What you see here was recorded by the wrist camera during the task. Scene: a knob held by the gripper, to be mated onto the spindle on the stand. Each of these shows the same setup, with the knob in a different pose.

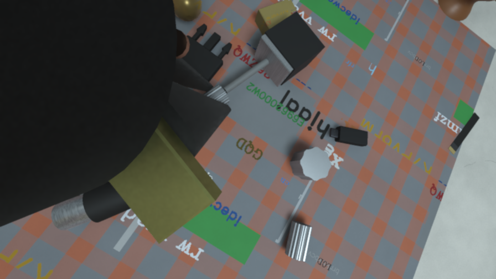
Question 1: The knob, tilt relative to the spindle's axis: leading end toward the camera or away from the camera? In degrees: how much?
away, 1°
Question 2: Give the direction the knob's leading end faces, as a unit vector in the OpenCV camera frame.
[0.76, -0.59, 0.26]

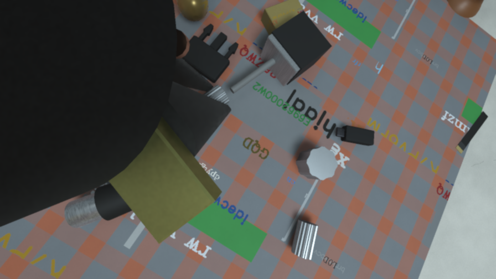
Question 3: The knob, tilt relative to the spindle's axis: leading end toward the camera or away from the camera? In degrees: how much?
0°
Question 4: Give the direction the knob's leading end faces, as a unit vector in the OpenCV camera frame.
[0.76, -0.61, 0.22]

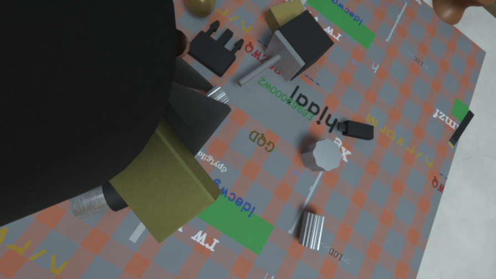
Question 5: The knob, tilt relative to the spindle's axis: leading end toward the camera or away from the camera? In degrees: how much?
toward, 5°
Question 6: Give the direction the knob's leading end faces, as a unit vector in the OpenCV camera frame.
[0.77, -0.61, 0.19]
